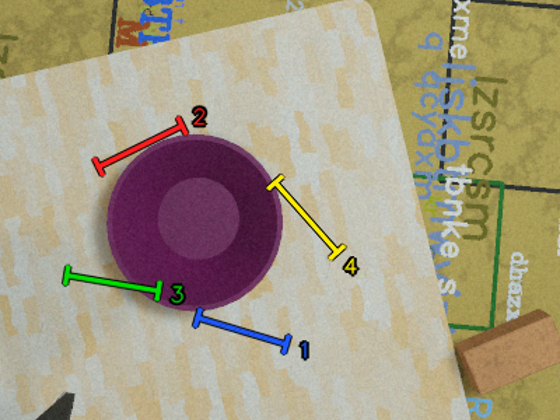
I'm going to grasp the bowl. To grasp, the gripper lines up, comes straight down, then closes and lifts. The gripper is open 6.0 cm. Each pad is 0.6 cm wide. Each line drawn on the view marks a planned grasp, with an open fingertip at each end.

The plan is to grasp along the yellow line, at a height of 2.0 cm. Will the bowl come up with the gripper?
No.
